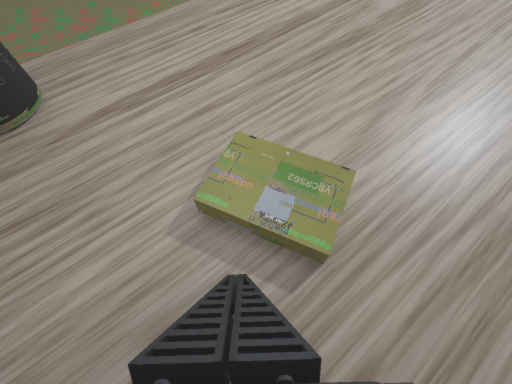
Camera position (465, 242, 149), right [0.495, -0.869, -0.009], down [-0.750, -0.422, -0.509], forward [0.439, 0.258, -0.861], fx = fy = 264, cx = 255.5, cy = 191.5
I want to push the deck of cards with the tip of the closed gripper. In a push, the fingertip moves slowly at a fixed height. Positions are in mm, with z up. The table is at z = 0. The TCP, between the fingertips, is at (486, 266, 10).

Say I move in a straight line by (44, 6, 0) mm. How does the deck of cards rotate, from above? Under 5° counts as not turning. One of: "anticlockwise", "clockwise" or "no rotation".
no rotation

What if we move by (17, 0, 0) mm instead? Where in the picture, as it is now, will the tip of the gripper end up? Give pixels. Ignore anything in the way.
(253, 251)
